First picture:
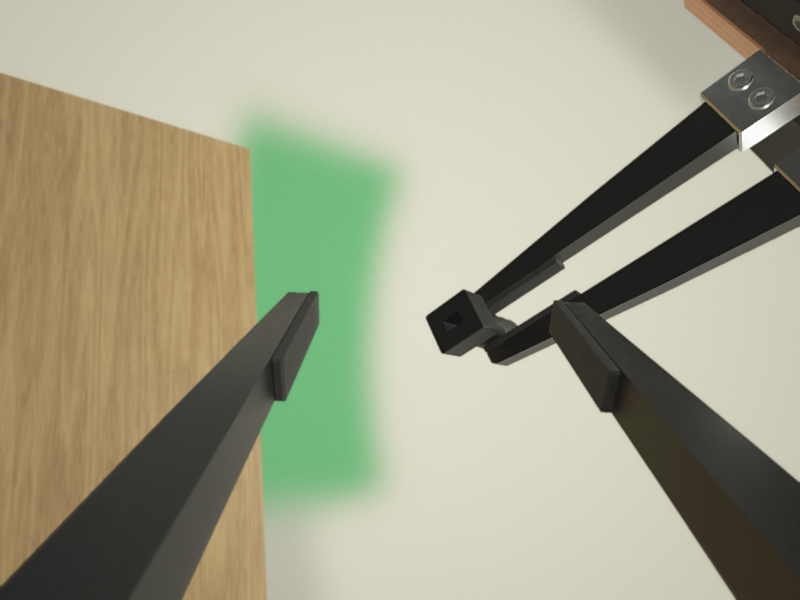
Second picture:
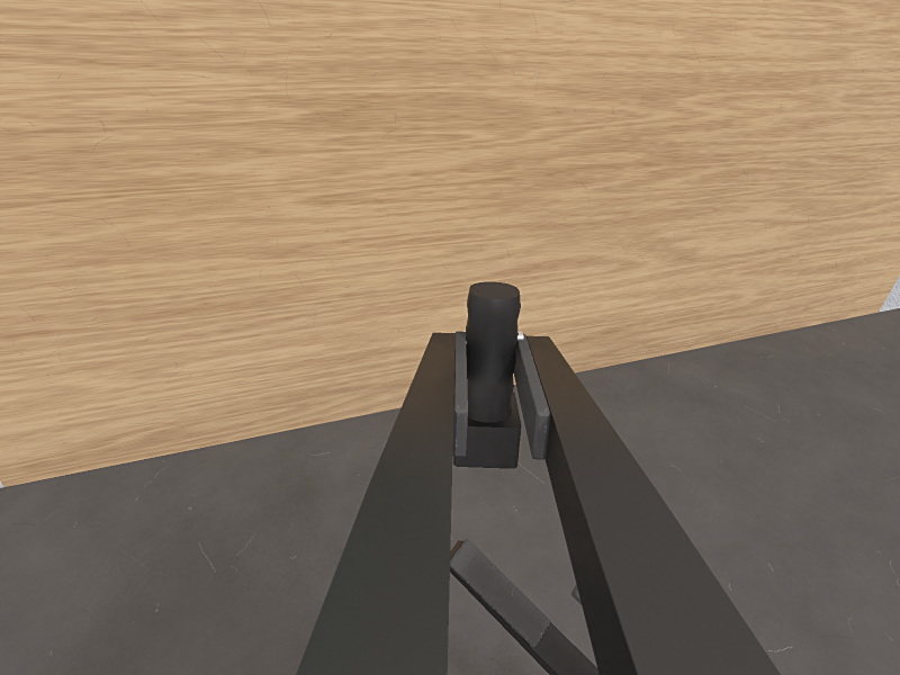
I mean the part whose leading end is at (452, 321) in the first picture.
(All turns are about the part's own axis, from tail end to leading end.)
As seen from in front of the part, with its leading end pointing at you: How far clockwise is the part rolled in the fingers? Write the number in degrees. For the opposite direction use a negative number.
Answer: 0

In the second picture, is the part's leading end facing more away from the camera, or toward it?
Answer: away
